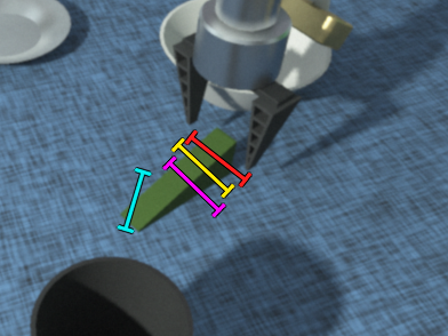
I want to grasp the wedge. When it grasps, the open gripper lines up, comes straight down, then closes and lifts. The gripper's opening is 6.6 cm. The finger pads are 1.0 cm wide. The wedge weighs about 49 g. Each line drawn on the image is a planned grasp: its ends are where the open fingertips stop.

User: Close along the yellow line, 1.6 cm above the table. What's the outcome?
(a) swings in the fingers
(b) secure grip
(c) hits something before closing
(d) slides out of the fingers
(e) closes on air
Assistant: b
